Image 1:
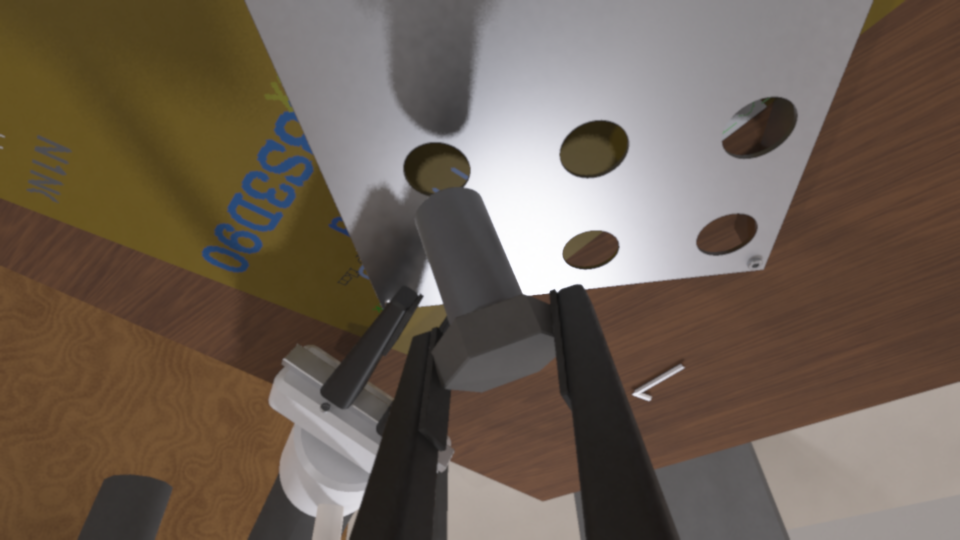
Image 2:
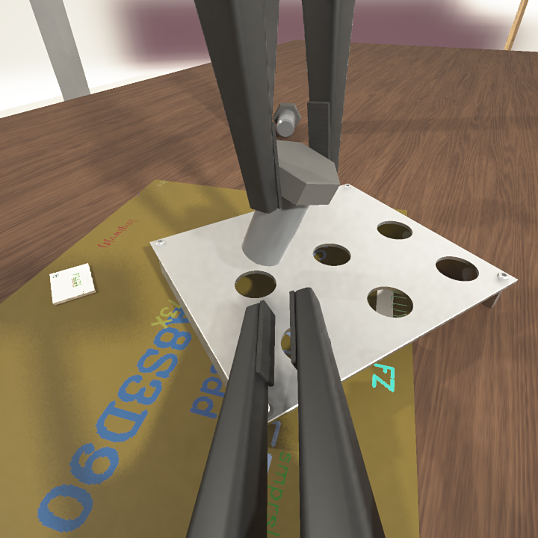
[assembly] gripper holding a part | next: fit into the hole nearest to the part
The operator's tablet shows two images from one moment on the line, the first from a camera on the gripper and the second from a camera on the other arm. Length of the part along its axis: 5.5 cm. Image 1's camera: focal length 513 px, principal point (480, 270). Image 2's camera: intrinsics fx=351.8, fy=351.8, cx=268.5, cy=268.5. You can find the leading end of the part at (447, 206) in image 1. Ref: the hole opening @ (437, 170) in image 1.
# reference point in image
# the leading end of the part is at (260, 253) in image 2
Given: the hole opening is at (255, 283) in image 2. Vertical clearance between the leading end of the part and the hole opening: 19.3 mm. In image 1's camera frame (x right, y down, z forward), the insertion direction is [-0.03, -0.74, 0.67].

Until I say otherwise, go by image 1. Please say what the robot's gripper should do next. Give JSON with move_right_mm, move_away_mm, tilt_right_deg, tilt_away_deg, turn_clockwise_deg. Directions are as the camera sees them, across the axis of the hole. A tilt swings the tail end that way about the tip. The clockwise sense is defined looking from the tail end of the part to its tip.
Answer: {"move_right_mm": -3.8, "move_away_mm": 0.8, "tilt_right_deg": -18, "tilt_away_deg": -11, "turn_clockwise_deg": 0}
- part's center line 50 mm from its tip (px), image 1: (502, 349)
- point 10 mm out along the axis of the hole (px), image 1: (436, 189)
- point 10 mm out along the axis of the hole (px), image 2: (254, 269)
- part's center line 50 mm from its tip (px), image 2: (299, 170)
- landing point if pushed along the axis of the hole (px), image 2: (261, 281)
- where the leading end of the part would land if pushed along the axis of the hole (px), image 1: (448, 169)
